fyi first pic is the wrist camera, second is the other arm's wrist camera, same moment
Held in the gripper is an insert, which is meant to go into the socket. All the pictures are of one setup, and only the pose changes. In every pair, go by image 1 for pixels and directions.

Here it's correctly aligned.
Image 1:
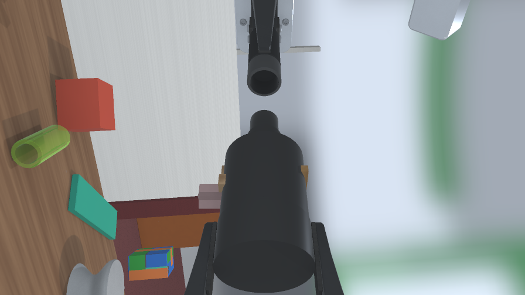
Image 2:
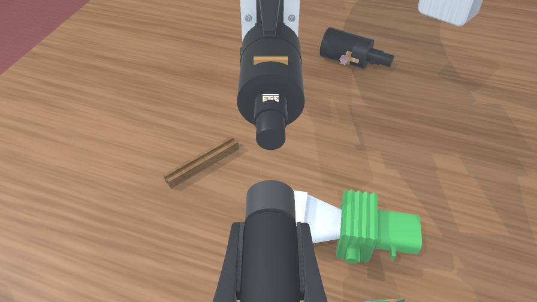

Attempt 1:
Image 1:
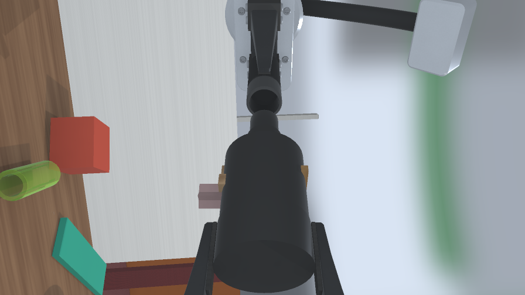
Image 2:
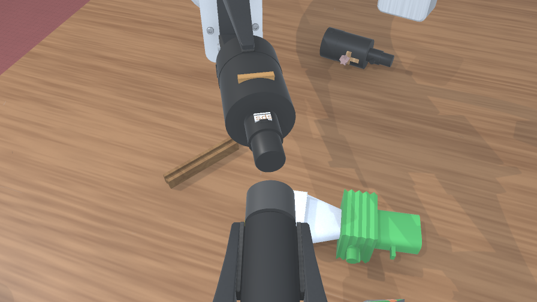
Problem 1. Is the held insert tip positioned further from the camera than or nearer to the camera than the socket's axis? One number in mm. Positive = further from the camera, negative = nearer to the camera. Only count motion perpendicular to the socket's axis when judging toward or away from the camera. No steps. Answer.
0.0
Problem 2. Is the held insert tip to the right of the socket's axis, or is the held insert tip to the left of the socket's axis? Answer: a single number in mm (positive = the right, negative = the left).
0.0
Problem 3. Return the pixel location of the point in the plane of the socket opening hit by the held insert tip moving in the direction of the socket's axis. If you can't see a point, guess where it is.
(264, 103)

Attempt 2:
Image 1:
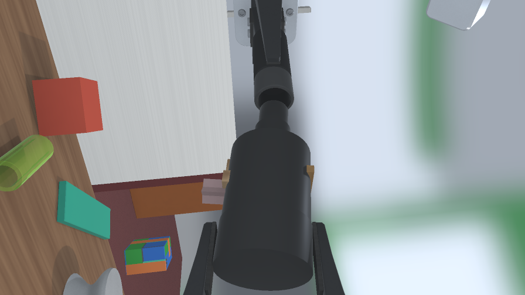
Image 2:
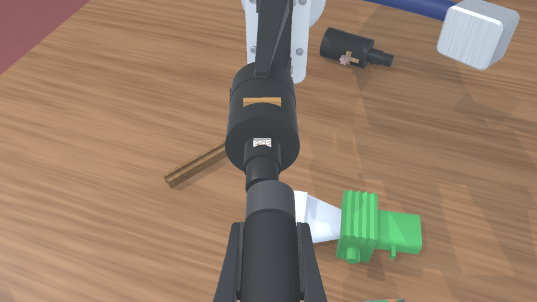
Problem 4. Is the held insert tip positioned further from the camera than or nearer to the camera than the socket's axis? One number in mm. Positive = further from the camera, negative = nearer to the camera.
3.1
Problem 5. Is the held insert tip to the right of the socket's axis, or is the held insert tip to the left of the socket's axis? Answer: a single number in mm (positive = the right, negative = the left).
-0.4
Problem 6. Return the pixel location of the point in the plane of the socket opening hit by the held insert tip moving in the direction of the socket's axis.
(273, 105)

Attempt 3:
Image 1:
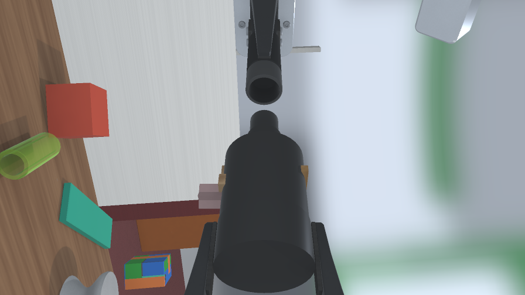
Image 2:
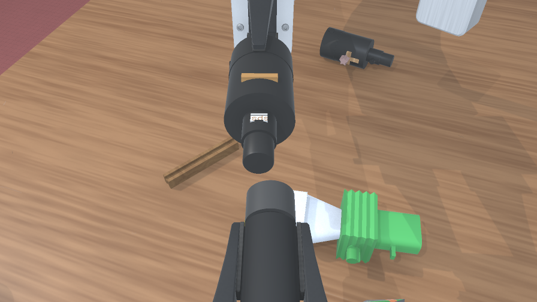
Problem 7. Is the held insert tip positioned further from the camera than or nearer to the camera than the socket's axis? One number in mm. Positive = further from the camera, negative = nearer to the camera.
4.8
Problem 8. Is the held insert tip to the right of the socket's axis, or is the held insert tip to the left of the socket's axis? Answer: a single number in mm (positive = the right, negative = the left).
0.1
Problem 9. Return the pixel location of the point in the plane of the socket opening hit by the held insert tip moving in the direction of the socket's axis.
(264, 99)

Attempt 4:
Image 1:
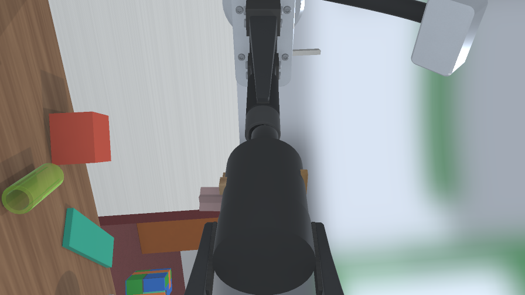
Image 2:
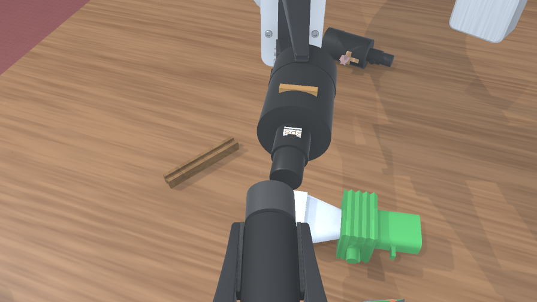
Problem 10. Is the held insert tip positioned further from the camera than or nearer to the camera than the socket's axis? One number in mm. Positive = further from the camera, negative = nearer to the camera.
-5.5
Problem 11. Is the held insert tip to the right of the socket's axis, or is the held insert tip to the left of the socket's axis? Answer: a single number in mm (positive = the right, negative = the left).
1.0
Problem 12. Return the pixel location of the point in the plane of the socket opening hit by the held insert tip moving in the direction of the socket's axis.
(264, 126)

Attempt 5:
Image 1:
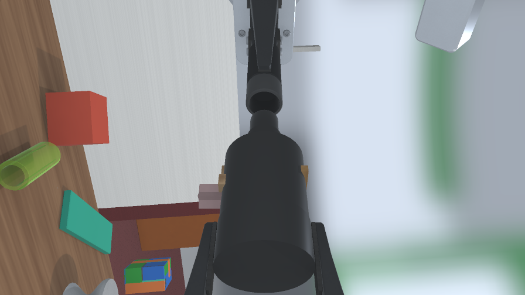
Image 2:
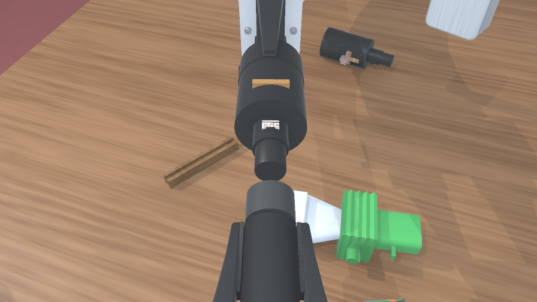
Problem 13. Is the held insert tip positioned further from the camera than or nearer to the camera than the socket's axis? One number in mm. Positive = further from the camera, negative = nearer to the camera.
0.1
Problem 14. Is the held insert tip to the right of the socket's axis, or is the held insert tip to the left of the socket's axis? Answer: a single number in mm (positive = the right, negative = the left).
0.0
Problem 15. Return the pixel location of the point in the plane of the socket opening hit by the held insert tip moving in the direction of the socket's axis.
(264, 104)
